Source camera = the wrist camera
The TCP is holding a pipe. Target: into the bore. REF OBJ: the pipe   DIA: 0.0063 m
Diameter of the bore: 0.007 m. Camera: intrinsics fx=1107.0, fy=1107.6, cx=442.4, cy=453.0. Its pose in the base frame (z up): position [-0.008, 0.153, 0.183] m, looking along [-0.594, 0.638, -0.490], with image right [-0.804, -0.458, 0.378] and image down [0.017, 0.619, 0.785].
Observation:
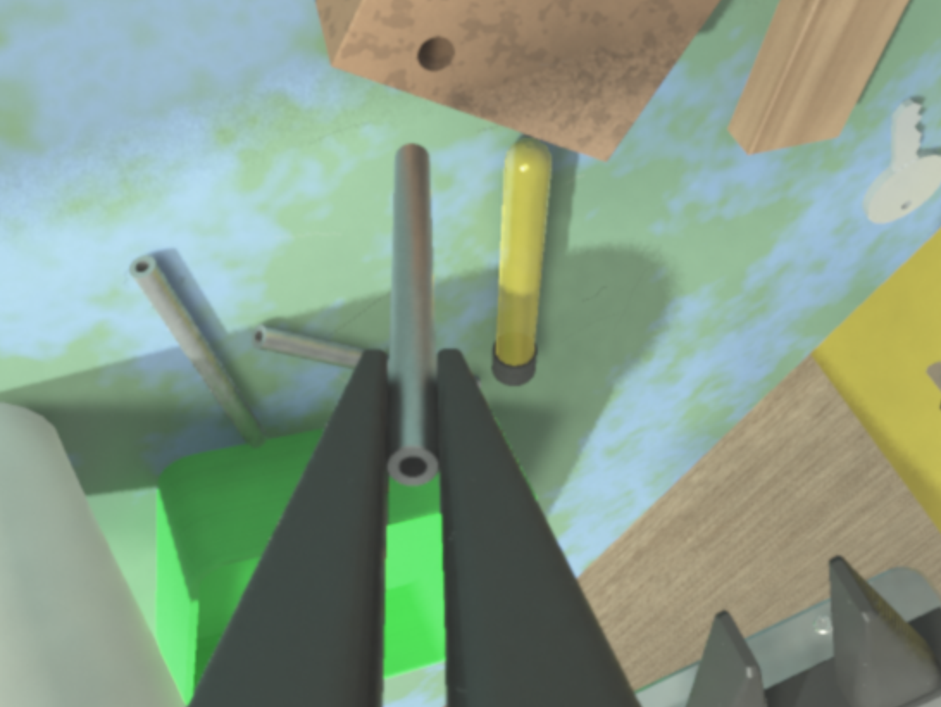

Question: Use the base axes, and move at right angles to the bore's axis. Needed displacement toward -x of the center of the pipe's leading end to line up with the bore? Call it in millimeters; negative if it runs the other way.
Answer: 5

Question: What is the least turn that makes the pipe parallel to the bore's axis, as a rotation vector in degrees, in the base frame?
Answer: [-6, -14, 1]

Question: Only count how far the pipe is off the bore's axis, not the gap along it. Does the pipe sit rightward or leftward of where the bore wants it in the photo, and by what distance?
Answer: Leftward, 10 mm

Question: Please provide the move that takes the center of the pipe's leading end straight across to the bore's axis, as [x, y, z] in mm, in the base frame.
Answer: [-4.9, -9.1, 1.1]

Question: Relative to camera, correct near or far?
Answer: Near

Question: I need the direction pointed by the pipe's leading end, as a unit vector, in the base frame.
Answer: [-0.45, 0.10, -0.89]

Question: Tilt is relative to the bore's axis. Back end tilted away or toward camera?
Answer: toward

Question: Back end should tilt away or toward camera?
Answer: away

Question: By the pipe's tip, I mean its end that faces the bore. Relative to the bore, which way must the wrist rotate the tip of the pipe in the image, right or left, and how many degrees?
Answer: Left, 7 degrees
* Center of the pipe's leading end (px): (412, 160)
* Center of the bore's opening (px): (436, 54)
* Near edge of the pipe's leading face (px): (407, 143)
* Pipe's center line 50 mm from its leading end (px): (412, 319)
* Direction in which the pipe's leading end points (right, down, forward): [-0.02, -0.64, 0.76]
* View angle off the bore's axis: 34 deg
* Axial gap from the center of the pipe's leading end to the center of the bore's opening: 22 mm
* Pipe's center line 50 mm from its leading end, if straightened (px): (474, 368)
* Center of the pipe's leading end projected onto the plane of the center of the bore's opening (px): (390, 86)
